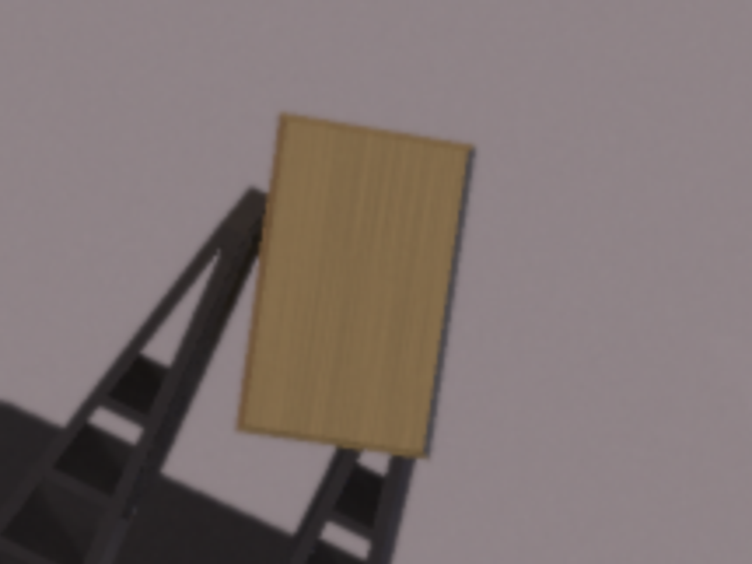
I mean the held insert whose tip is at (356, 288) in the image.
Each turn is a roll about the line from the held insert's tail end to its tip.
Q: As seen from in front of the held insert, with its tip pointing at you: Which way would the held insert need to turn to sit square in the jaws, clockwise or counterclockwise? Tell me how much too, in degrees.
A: 18° clockwise
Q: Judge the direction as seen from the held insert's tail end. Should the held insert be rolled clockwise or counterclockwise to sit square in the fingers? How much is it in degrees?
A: 18° counterclockwise
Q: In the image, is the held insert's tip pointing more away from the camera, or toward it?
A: Toward
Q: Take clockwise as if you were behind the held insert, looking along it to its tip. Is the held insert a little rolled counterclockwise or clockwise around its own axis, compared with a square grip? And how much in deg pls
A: 18° clockwise
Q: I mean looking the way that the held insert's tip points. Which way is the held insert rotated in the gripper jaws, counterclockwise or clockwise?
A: Clockwise
